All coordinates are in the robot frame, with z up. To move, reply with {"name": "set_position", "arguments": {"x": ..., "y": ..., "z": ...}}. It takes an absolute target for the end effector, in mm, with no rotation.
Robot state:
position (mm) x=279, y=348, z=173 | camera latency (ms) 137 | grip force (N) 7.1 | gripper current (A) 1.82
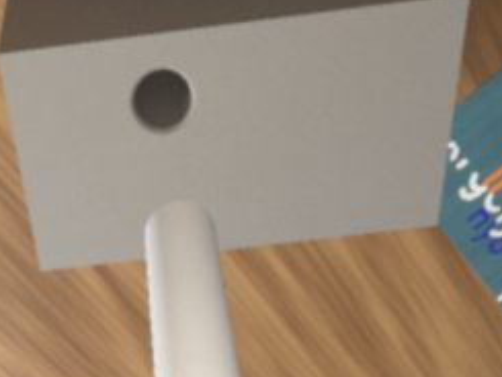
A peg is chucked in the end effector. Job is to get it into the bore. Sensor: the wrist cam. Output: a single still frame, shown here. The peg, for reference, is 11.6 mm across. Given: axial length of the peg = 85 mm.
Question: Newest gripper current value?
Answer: 1.82 A
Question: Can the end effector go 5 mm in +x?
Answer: {"name": "set_position", "arguments": {"x": 284, "y": 348, "z": 173}}
